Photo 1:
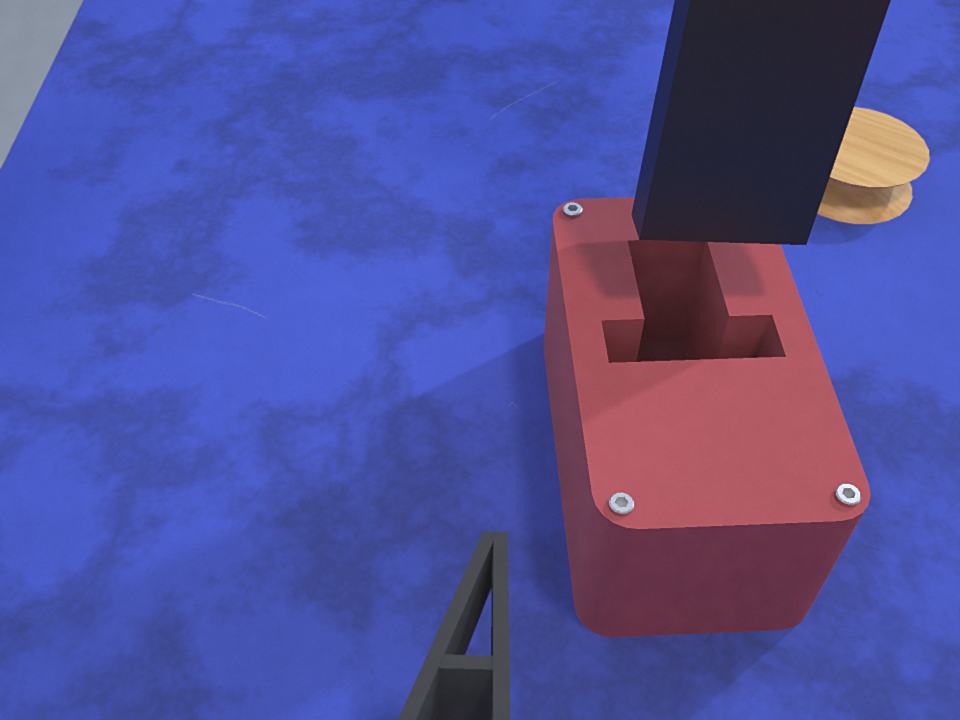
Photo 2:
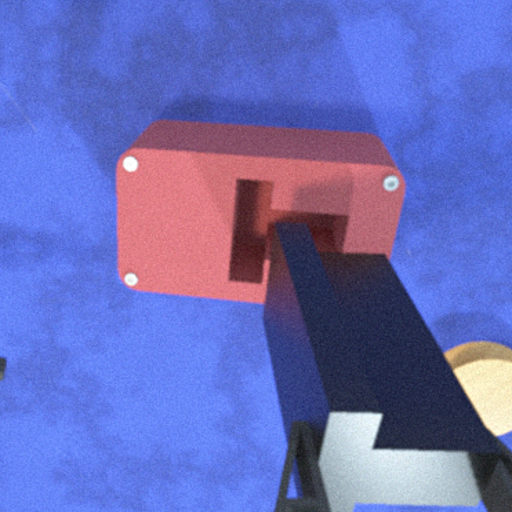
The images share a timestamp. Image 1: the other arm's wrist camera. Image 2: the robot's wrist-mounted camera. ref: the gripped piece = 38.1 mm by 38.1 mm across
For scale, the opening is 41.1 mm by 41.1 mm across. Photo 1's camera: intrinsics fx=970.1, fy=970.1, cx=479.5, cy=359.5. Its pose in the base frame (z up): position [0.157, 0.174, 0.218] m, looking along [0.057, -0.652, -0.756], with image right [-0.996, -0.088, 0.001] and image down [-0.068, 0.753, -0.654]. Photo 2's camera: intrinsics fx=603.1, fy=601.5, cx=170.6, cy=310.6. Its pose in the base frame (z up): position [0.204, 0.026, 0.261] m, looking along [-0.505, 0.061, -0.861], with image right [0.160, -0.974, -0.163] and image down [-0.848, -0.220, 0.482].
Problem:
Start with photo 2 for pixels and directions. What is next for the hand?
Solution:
Tilt the gripped piece's tail end 7.5 degrees to the left and 6.1 degrees toward the viewer, pivoting on its leading end. Move the gripped piece 11.6 mm to the left and 6.9 mm toward the viewer. Then guide it straight in.
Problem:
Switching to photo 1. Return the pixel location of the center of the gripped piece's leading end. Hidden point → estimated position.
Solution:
[703, 197]
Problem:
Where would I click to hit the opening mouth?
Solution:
[681, 296]
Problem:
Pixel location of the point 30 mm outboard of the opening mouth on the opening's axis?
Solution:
[703, 200]
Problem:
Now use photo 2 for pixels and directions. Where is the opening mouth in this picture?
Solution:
[287, 236]
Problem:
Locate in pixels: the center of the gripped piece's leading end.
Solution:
[323, 274]
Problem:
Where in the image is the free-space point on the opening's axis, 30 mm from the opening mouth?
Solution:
[287, 271]
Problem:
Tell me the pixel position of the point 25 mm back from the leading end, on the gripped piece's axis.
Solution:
[339, 315]
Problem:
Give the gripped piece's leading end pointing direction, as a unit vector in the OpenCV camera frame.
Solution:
[0.01, -0.56, 0.83]
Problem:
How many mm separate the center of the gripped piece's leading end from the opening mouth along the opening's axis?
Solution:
20.0 mm
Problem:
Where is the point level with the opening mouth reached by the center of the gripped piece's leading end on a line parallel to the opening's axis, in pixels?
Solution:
[320, 251]
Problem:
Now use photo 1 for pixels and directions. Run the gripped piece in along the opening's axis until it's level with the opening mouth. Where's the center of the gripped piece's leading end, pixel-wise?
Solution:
[690, 259]
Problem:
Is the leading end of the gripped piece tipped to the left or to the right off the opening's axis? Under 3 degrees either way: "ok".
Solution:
ok
